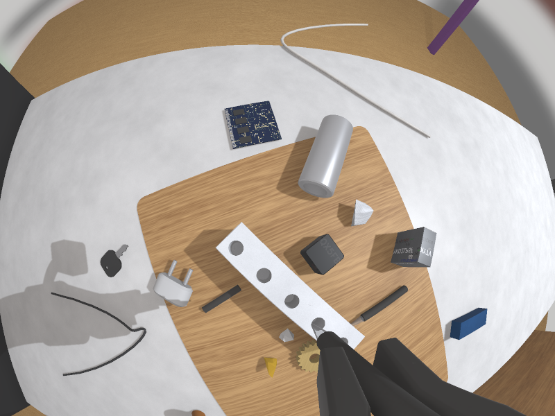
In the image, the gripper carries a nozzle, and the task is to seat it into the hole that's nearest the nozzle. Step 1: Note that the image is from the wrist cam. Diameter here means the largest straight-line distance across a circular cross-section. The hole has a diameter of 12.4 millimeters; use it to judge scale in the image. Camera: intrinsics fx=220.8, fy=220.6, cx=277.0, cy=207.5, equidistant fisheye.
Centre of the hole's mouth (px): (292, 301)
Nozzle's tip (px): (312, 324)
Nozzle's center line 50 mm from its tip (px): (348, 363)
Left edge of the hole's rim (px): (284, 301)
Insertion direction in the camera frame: [-0.11, 0.21, 0.97]
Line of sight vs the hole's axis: 16 degrees

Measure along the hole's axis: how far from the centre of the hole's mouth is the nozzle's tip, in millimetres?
Hard to tell from this far: probably 47 to 66 mm. A closer look would help.
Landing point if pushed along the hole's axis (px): (292, 302)

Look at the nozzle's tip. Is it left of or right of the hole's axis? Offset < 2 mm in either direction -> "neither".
neither

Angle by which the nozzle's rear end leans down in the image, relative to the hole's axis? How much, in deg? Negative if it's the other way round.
0
